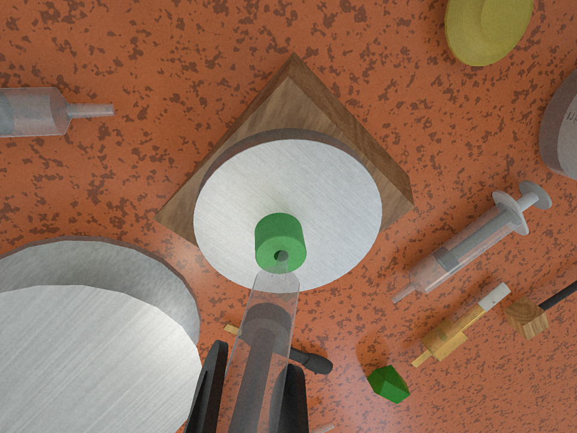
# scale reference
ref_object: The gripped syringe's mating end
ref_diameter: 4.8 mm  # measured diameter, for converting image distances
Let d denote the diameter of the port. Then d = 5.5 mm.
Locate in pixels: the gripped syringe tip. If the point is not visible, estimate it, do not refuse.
(284, 254)
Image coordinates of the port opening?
(281, 255)
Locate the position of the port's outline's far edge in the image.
(281, 261)
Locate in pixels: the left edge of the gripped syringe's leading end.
(279, 254)
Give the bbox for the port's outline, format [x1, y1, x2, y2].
[273, 250, 288, 261]
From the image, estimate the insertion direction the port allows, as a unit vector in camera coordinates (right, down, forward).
[-0.09, -0.57, 0.82]
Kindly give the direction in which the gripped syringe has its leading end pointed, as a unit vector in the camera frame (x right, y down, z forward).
[0.13, -0.50, 0.86]
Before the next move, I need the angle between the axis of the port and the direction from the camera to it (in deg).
42 deg
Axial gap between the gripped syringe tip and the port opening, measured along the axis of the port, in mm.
1.1 mm
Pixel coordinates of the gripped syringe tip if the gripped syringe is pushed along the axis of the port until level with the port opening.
(283, 252)
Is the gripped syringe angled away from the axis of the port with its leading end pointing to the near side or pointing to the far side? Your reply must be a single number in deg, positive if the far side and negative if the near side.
6
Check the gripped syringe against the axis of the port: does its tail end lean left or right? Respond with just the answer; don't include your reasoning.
left
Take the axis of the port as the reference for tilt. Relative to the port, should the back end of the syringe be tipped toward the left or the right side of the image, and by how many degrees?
Toward the right side, 12 degrees
